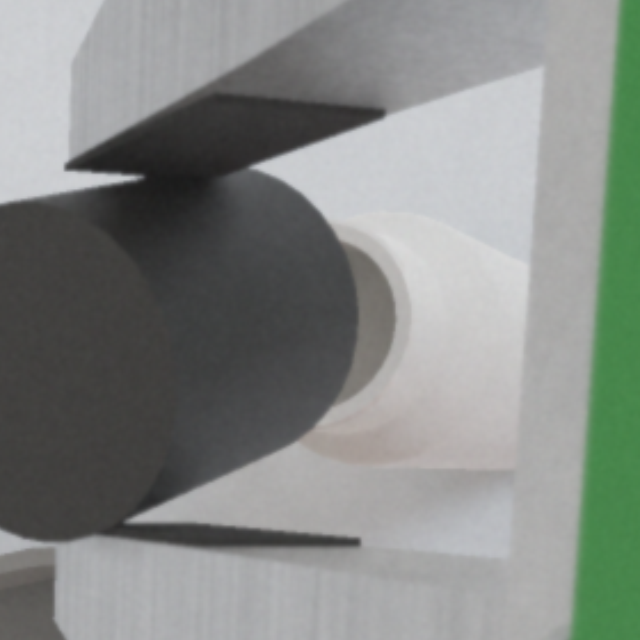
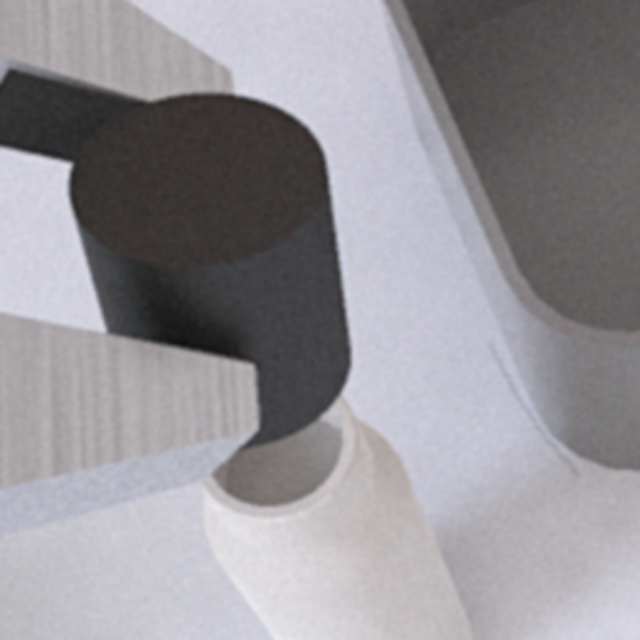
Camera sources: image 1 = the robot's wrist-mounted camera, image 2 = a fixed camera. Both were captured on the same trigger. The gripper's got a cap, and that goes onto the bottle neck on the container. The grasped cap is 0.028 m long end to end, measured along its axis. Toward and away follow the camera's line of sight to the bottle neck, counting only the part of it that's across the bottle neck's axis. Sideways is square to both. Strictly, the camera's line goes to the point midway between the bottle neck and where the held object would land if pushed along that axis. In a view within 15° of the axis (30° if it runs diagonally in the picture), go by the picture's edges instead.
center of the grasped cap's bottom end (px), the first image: (223, 316)
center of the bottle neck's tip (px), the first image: (310, 325)
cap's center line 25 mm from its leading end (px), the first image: (52, 370)
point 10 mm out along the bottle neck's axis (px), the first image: (271, 316)
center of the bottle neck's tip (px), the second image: (274, 444)
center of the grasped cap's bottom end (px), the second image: (237, 363)
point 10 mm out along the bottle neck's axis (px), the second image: (254, 408)
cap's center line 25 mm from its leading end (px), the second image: (203, 197)
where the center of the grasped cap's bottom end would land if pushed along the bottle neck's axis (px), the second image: (278, 436)
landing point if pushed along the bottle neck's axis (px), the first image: (305, 334)
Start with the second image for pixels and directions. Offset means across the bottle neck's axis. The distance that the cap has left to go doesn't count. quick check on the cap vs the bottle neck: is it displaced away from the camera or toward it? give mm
away from the camera, 1 mm
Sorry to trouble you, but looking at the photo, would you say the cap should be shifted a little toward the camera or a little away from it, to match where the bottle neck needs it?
toward
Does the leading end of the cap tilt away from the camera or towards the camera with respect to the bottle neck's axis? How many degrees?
towards, 10°
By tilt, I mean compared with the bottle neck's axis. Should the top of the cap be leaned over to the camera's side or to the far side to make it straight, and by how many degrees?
To the camera's side, 10 degrees.
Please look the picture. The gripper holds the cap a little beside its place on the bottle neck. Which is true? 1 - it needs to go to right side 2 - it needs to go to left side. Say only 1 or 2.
2
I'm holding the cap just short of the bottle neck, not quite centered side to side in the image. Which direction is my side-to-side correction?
Leftward.
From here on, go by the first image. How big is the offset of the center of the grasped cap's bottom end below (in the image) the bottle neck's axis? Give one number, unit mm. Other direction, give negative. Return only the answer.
1
